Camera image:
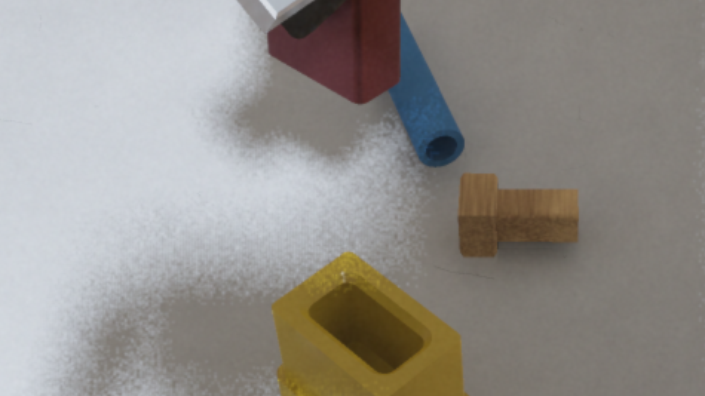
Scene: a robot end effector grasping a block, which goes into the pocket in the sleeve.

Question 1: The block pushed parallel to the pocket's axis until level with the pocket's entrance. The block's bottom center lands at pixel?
(366, 318)
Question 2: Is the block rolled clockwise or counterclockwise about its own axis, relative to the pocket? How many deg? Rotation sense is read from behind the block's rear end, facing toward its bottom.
4° counterclockwise
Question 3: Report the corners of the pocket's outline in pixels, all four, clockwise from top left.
(301, 306), (346, 273), (429, 337), (383, 373)
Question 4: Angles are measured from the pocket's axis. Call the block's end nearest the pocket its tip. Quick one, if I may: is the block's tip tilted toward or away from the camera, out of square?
Toward
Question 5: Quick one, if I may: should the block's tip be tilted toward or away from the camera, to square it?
Away
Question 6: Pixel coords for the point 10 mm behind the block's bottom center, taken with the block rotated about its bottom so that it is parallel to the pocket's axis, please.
(328, 25)
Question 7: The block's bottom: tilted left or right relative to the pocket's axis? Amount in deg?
4° left
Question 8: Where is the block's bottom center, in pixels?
(333, 65)
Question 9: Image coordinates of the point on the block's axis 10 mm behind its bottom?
(331, 22)
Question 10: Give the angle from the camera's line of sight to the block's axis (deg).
55
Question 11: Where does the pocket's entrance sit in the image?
(364, 321)
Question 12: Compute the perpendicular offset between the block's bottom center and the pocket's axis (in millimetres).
1.1
